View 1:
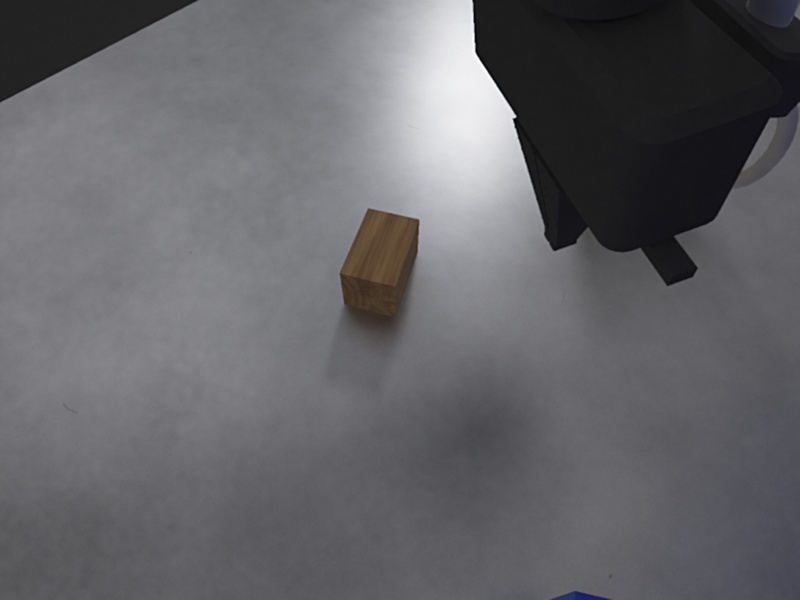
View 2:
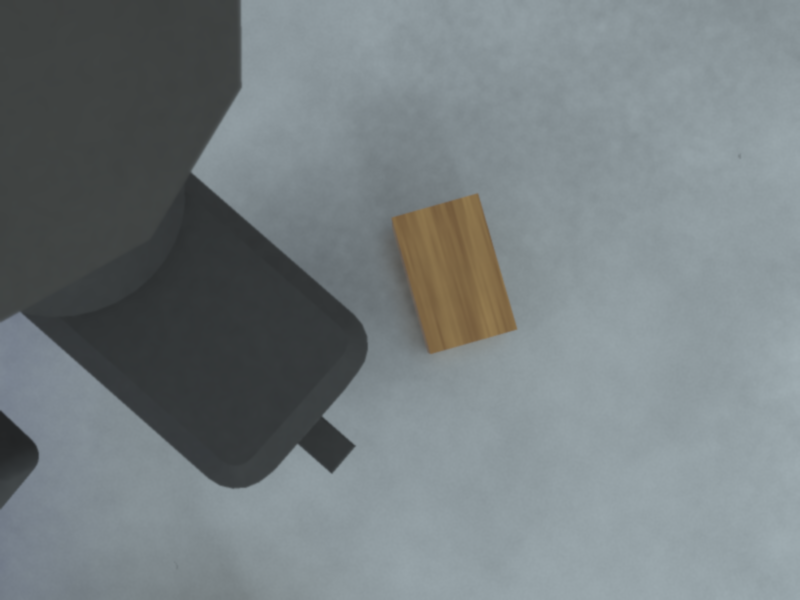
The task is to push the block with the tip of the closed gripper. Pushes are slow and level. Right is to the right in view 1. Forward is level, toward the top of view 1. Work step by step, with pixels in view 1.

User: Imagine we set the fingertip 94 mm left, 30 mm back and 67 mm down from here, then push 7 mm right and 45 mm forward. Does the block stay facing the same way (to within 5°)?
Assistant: Center of mass: (381, 262)
Path: (362, 363) to (376, 293)
The line of the push goes through the center of mass.
That leaves almost no lever to turn it.
Answer: Yes
